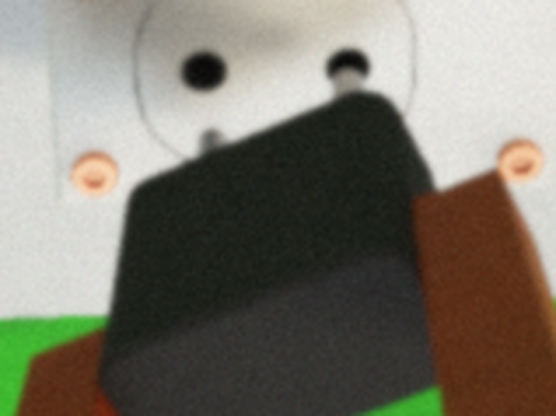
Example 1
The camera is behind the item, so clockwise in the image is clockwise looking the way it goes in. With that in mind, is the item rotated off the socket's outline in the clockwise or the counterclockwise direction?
It's rotated off in the counterclockwise direction.

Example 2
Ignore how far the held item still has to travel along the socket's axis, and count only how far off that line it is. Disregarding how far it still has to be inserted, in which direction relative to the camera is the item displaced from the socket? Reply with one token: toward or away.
away

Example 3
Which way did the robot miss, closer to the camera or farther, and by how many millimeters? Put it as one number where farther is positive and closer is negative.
+1.5 mm

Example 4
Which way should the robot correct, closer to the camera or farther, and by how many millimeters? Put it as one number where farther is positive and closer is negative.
-1.5 mm

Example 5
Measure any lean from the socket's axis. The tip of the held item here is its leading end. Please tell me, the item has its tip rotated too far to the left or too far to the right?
Too far to the right.

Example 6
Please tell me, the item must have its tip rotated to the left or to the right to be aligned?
To the left.
